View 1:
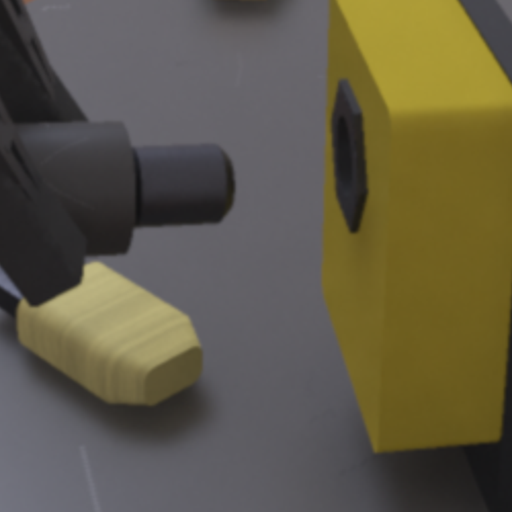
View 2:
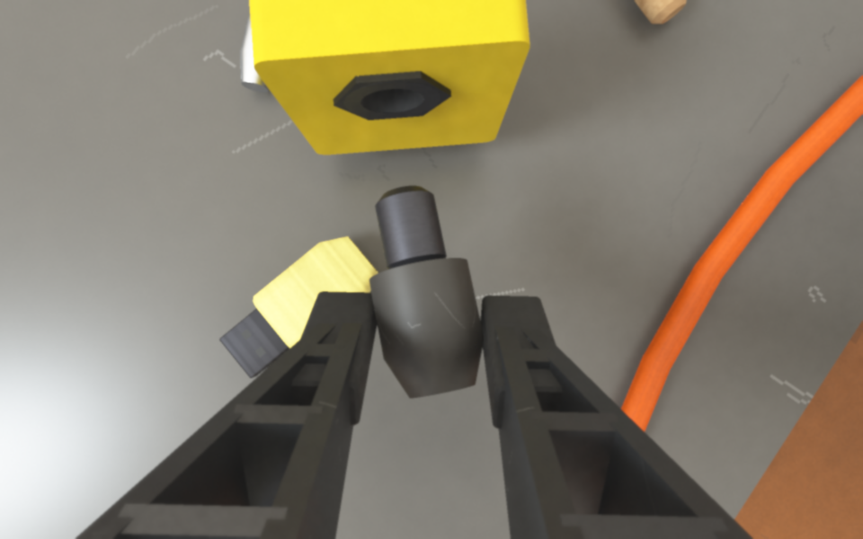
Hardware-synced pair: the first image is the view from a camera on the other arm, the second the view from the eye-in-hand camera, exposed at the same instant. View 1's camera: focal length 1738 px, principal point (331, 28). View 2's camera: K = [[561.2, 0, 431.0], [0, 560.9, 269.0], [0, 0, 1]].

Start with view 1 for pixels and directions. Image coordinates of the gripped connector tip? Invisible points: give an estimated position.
(227, 183)
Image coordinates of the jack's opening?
(344, 156)
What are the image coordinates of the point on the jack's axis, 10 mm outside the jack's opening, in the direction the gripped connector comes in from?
(269, 160)
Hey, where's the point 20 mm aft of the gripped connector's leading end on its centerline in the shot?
(74, 189)
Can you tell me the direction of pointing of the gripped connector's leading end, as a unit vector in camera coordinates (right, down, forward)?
[0.95, -0.01, 0.32]
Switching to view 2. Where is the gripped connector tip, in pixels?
(402, 193)
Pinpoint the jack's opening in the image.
(392, 101)
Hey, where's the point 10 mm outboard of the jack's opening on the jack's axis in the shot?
(397, 158)
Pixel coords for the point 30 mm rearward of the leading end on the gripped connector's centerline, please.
(437, 364)
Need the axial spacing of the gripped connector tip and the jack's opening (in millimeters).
15.5 mm
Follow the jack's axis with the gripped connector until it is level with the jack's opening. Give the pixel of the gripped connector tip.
(396, 106)
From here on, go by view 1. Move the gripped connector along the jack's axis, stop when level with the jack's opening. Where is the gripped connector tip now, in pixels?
(344, 175)
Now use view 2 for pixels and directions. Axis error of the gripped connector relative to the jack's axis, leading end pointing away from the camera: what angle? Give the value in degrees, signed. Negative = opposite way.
6
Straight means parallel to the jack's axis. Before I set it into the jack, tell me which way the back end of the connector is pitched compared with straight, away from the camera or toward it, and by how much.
Toward the camera by 6°
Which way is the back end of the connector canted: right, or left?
It's canted right.
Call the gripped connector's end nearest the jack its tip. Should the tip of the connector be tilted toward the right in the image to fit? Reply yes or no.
yes
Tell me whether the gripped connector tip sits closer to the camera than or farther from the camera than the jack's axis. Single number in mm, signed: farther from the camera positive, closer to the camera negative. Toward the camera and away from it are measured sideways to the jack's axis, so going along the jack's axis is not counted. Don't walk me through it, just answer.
2.6
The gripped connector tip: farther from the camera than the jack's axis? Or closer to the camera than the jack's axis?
Farther
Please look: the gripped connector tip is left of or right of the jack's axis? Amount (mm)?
Right, 0.5 mm
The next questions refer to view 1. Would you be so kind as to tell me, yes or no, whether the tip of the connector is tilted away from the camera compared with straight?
Yes
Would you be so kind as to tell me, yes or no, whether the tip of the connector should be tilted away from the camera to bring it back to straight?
No
